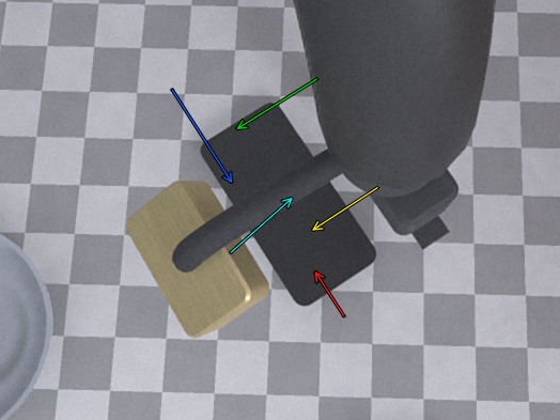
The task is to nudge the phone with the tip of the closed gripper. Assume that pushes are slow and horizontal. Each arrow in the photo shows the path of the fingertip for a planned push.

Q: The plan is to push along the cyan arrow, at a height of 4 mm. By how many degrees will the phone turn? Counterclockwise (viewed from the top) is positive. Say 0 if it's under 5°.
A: 0
